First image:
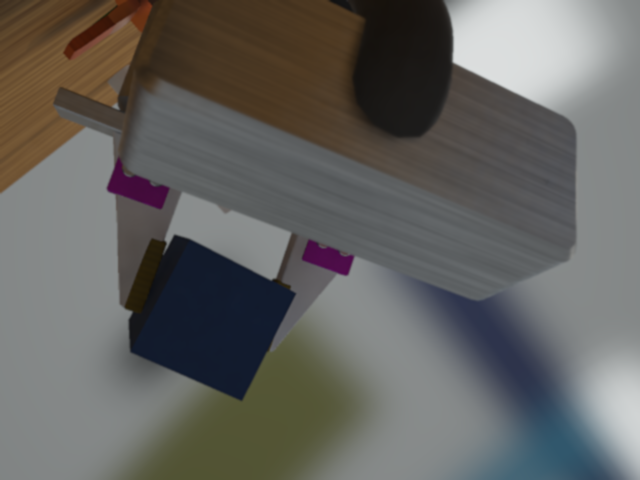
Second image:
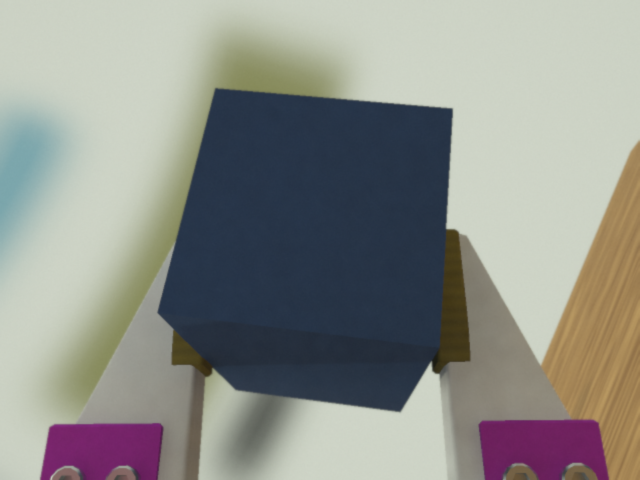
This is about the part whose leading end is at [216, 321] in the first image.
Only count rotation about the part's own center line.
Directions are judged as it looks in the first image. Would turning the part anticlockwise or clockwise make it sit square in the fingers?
Anticlockwise
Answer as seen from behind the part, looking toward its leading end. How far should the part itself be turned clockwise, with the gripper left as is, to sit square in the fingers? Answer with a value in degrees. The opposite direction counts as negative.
8
